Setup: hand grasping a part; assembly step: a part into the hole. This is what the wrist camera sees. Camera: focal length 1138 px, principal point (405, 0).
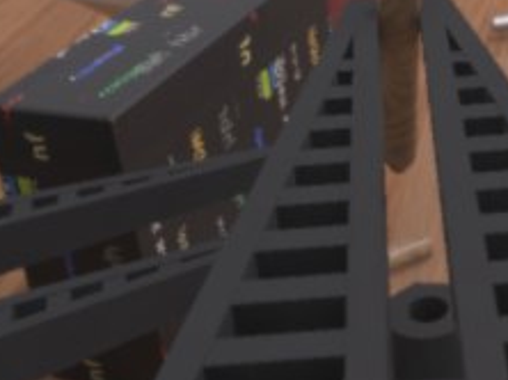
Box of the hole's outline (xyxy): [406, 296, 448, 322]
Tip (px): (398, 170)
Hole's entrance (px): (427, 309)
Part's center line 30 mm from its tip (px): (399, 33)
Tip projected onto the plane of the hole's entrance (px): (416, 321)
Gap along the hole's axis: 31.3 mm
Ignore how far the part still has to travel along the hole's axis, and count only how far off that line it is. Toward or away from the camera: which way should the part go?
Away from the camera
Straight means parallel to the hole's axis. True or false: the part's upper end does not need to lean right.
true
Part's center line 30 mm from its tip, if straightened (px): (378, 6)
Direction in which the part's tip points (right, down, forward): [-0.01, 0.79, 0.61]
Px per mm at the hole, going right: 5.5
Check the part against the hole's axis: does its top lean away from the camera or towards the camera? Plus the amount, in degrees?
Towards, 17°
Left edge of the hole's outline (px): (406, 311)
